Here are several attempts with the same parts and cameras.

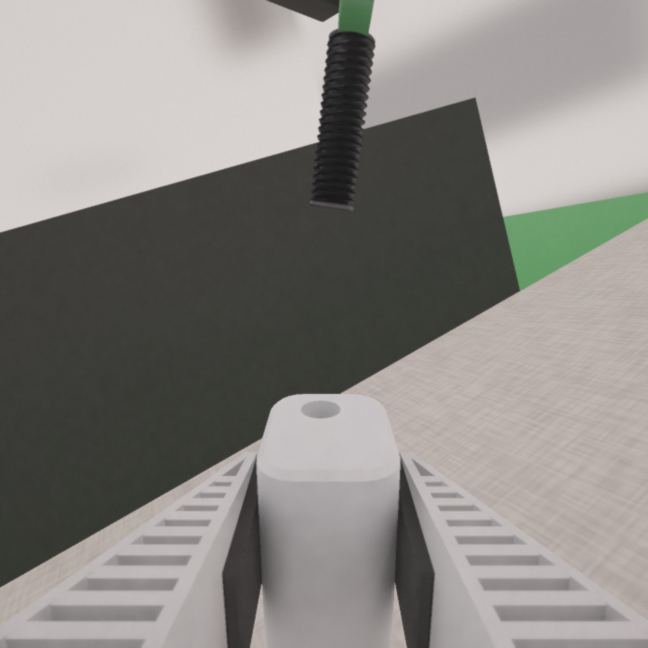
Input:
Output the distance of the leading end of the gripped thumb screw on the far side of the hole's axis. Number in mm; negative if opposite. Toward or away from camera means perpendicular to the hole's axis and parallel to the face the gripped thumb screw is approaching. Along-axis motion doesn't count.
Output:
-3.5
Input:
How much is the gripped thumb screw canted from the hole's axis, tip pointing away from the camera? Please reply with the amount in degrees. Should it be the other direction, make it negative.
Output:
-2
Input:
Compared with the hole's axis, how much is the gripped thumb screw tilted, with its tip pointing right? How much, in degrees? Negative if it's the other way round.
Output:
-7

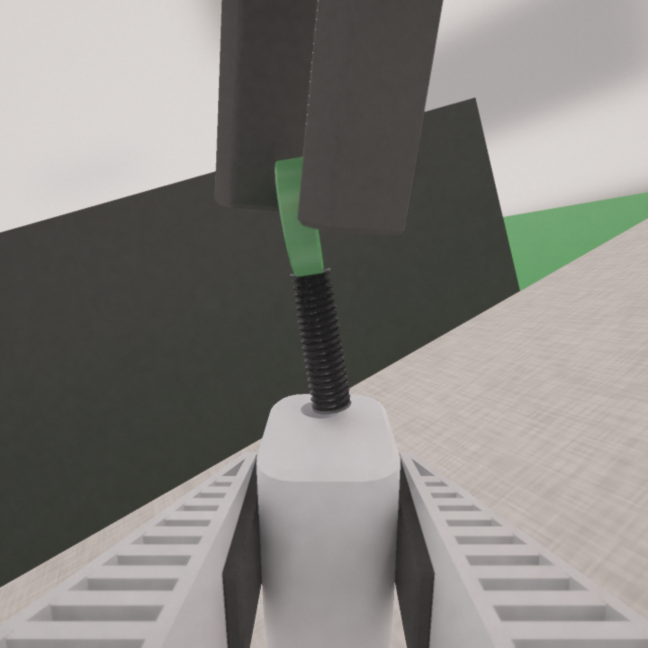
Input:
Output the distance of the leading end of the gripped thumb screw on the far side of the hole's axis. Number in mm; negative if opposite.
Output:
-3.5
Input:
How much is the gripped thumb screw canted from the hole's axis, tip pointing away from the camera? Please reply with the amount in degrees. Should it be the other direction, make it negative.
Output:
-5
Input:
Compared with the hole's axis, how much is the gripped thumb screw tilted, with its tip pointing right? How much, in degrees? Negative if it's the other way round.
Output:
9

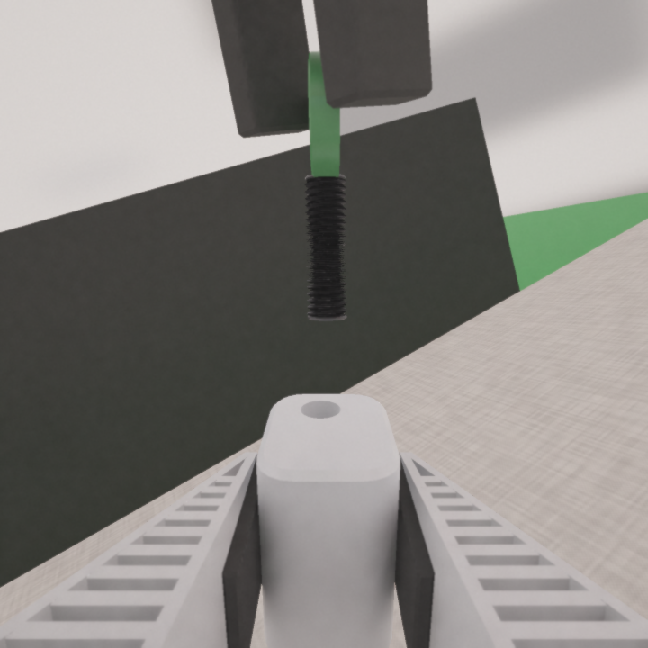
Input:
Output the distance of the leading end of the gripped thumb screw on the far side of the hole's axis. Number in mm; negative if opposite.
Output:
1.2
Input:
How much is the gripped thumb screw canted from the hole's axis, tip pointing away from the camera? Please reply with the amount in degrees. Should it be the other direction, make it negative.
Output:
-5
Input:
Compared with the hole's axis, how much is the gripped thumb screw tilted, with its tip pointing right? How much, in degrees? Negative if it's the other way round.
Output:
1

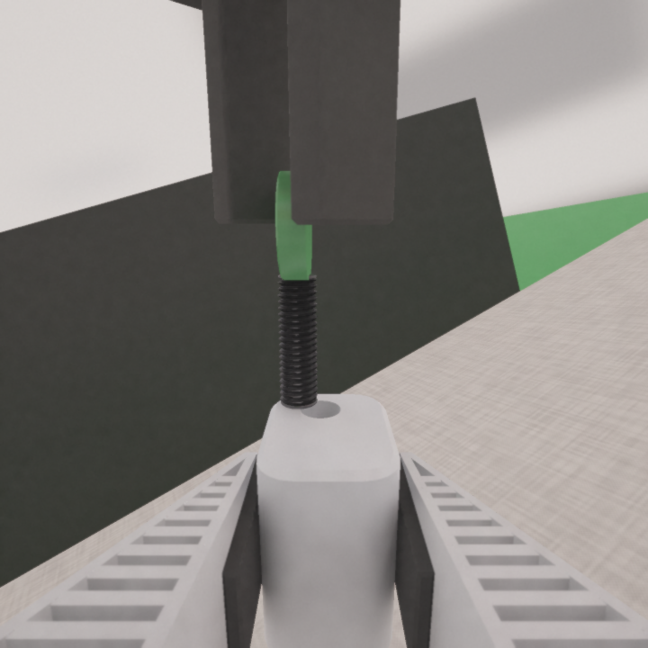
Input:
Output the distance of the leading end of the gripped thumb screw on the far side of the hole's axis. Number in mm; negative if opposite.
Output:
2.8
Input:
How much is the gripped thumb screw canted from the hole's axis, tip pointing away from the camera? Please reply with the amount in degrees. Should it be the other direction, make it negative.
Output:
-2
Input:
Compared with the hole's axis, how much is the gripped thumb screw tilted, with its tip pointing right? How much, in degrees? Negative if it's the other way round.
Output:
0

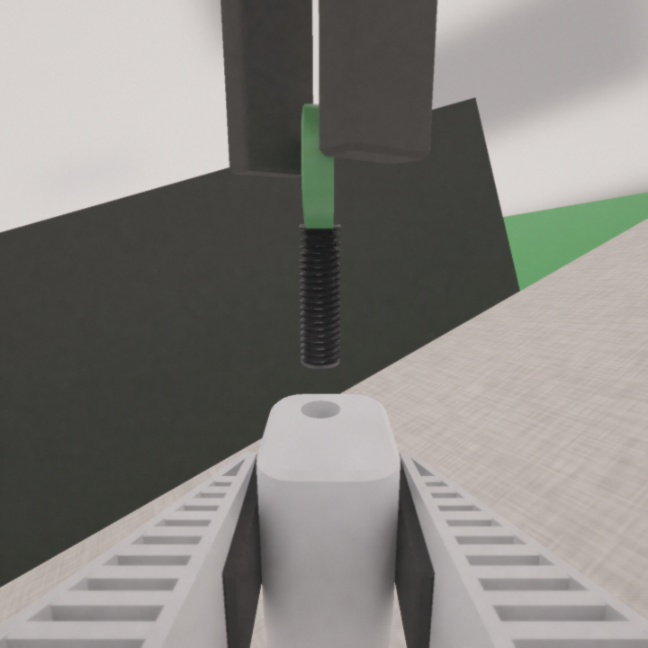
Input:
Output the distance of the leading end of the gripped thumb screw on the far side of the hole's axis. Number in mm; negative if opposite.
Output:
0.0
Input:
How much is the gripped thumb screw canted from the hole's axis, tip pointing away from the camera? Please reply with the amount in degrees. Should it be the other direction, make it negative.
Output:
0
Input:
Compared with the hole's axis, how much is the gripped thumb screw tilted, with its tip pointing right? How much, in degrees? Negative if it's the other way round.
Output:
0
